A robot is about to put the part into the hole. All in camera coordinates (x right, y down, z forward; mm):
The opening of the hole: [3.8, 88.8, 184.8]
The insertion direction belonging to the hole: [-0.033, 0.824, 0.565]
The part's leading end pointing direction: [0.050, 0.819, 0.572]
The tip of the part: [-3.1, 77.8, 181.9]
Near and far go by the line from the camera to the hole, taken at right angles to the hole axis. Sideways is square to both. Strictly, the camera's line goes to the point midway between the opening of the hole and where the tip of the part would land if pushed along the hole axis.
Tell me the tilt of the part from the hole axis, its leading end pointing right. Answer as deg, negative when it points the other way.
5

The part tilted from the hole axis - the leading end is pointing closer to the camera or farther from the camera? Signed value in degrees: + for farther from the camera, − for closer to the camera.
1

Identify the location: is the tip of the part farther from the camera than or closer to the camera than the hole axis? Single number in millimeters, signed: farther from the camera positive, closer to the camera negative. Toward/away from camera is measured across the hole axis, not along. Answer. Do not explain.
3.5

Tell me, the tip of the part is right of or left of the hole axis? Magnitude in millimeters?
left, 7.5 mm
